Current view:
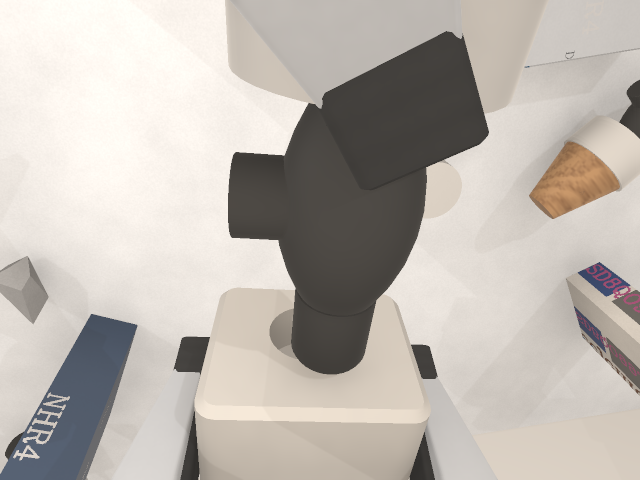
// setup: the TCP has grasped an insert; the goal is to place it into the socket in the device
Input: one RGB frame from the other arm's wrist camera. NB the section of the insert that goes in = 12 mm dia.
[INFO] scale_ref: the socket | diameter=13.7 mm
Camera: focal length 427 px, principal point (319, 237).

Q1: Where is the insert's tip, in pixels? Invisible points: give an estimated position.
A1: (328, 345)
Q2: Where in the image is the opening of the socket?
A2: (308, 332)
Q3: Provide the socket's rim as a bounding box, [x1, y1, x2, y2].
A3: [269, 307, 346, 360]
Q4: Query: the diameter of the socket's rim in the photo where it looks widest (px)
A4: 77
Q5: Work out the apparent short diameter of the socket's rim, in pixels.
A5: 53
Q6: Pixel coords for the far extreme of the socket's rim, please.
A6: (311, 307)
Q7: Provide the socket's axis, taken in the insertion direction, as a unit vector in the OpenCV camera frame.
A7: [-0.09, 0.86, 0.49]
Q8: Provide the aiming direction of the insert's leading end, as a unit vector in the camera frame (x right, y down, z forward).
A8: [-0.09, 0.83, 0.55]
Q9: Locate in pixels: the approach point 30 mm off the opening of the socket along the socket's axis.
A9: (325, 171)
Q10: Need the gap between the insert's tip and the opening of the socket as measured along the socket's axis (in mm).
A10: 3
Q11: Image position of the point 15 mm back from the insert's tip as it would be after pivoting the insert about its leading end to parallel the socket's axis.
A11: (338, 268)
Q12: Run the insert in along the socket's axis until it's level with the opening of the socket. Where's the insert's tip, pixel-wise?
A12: (326, 357)
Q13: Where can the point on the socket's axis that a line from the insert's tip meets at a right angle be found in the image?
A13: (309, 320)
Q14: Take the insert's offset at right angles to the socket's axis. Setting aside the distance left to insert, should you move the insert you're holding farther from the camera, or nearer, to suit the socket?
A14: Farther
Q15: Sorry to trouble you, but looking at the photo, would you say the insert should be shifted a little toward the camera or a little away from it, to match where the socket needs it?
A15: away
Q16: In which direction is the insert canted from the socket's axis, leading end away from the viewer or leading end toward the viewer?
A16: away
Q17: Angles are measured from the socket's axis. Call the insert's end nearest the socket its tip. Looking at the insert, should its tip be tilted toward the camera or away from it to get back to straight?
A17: toward
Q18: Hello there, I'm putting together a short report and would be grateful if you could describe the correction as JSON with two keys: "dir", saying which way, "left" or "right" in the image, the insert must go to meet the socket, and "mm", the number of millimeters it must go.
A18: {"dir": "left", "mm": 4}
